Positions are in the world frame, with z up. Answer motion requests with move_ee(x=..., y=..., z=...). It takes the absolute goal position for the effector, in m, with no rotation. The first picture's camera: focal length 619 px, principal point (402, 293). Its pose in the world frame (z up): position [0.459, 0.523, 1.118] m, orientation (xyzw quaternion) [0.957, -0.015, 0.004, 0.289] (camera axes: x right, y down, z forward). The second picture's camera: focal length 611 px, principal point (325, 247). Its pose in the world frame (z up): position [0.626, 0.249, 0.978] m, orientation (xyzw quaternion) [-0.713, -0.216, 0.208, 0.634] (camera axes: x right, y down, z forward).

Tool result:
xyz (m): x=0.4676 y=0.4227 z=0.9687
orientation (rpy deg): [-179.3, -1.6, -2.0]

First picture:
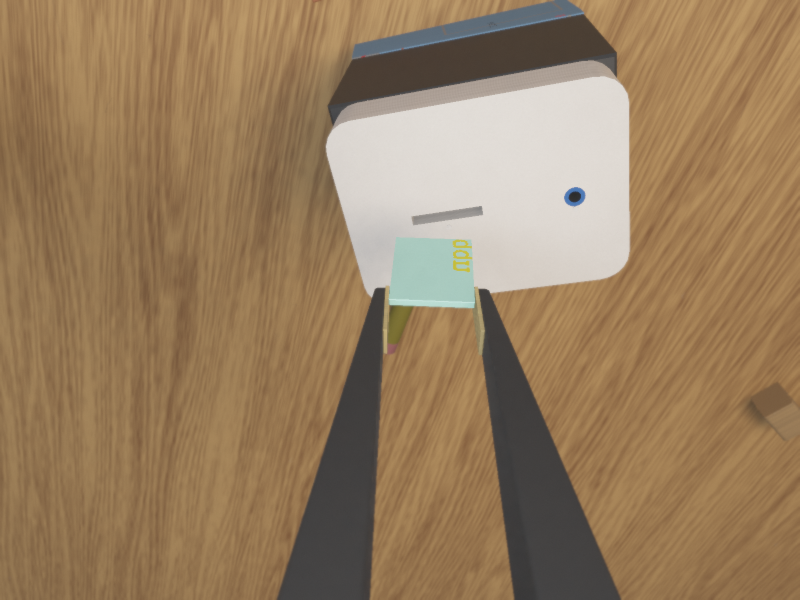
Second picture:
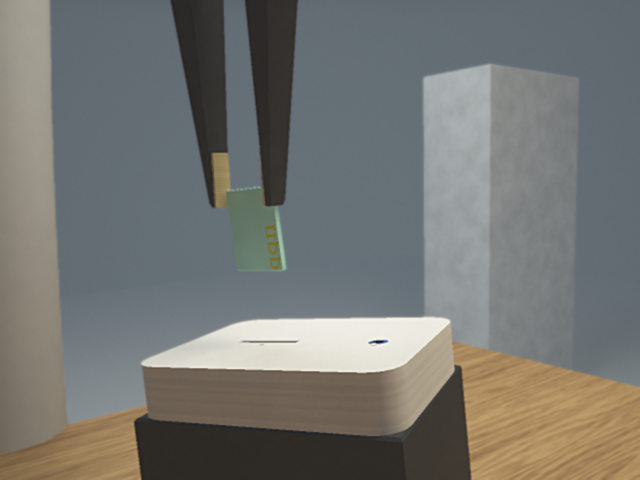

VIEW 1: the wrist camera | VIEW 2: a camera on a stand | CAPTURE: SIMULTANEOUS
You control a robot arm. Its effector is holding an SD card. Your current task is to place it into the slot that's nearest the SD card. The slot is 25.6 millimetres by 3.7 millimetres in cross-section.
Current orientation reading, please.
[-179.3, -1.6, -2.0]
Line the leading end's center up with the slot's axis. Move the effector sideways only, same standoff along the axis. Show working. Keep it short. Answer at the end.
Now at x=0.4676 y=0.4227 z=0.9687
Move by x=0.0040 y=-0.0051 z=0.0003
x: 0.4676 + 0.0040 = 0.4716
y: 0.4227 - 0.0051 = 0.4176
z: 0.9687 + 0.0003 = 0.9690
Answer: move_ee(x=0.4716, y=0.4176, z=0.9690)
